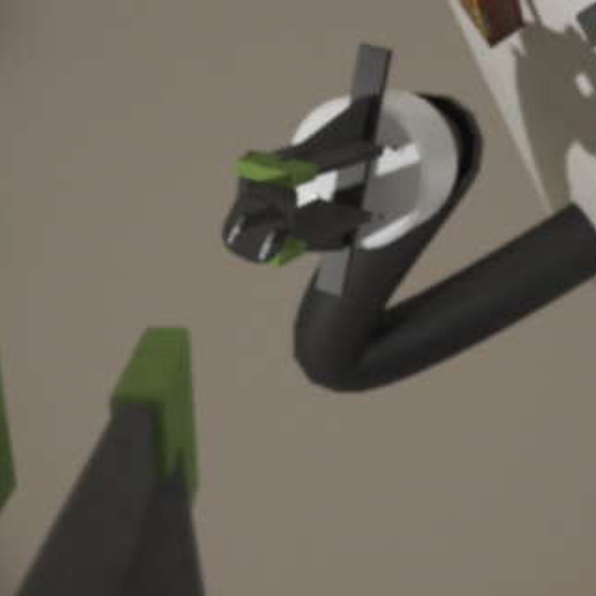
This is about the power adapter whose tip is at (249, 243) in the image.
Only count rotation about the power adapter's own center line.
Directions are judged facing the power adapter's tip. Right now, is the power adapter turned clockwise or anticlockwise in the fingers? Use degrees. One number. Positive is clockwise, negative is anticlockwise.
17.3
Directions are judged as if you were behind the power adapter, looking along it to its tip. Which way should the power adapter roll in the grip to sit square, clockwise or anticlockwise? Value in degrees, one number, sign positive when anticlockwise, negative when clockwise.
-17.3
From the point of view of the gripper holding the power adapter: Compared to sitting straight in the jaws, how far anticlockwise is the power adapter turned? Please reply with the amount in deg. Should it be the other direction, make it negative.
17.3
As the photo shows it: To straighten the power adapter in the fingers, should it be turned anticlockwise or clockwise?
anticlockwise
